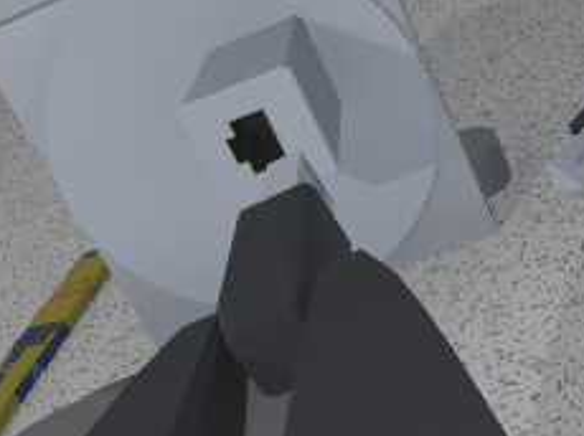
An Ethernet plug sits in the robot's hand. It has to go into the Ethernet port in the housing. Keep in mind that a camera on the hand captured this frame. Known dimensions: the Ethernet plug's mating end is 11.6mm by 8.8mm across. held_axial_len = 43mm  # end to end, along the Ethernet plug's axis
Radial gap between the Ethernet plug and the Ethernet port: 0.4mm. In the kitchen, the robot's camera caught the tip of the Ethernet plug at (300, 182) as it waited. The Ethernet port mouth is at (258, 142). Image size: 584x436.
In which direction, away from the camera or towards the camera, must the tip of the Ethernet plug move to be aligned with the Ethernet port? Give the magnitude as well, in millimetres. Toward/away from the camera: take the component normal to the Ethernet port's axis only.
5.3 mm away

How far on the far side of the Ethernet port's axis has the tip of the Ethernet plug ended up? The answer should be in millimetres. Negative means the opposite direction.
-5.3

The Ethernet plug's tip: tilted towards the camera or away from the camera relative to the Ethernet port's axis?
towards

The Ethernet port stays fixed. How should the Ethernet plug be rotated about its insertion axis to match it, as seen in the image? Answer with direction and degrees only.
clockwise 5.4 degrees
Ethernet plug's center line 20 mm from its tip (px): (292, 249)
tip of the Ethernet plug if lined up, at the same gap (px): (244, 199)
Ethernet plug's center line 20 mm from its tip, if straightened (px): (292, 245)
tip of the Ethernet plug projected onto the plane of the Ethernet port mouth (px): (308, 127)
